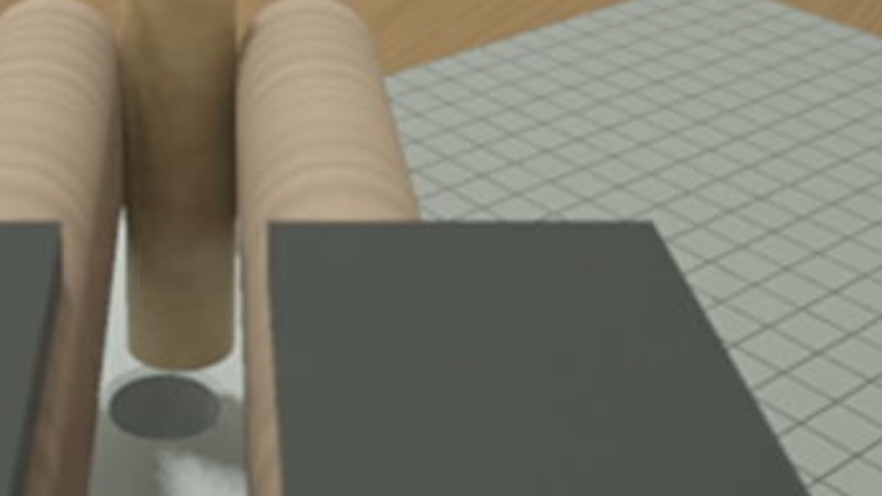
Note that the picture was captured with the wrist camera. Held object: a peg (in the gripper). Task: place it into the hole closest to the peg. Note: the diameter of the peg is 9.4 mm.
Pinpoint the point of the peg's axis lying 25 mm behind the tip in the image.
[179, 67]

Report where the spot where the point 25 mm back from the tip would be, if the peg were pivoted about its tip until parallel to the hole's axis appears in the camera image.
[183, 71]

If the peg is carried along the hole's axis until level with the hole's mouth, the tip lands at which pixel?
[180, 410]

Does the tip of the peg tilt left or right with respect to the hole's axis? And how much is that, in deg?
Right, 1 degree

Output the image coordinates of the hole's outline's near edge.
[163, 435]

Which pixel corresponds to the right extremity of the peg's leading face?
[235, 341]

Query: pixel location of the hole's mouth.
[164, 400]

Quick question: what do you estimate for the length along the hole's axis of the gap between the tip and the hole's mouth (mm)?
6.7 mm

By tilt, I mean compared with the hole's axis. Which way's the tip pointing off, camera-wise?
Toward the camera.

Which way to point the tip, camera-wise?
Away from the camera.

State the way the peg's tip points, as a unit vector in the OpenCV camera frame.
[0.00, 0.97, 0.26]

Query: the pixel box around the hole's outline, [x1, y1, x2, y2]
[107, 367, 220, 435]

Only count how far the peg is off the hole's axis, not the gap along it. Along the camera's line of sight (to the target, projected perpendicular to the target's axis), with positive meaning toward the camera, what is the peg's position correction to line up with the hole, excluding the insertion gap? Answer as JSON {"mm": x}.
{"mm": -1.4}

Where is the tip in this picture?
[180, 342]
